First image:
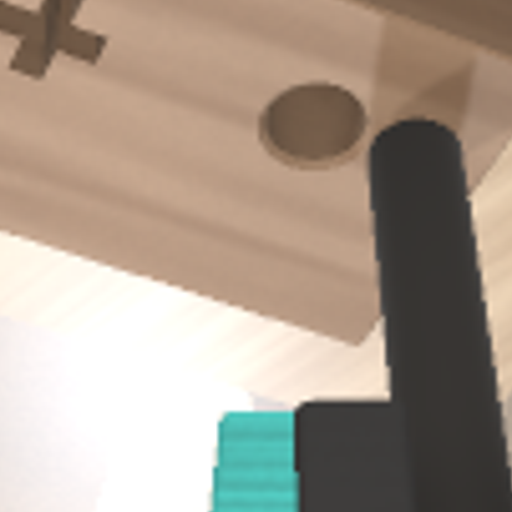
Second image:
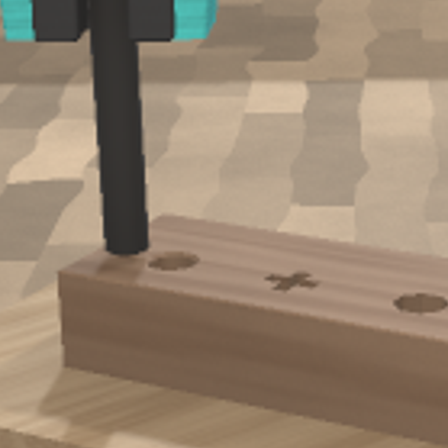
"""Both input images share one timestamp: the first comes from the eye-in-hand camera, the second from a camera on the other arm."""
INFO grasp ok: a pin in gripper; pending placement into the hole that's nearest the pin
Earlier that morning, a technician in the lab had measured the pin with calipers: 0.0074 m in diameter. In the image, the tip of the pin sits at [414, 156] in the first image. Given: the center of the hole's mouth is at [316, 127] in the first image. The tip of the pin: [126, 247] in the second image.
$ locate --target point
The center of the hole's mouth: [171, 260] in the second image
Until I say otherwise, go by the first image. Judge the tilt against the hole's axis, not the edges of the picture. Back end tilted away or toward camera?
toward

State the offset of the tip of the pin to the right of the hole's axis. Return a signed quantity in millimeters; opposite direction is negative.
7.4

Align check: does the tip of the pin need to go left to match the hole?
Yes

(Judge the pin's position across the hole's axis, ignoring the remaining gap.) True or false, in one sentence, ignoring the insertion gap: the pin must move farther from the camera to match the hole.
False, it must not move farther from the camera.
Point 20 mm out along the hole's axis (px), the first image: [326, 307]
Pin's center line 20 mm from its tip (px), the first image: [436, 328]
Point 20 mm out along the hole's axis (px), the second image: [167, 141]
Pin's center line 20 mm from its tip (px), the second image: [119, 130]
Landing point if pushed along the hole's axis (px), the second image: [127, 257]
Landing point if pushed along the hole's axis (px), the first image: [412, 141]
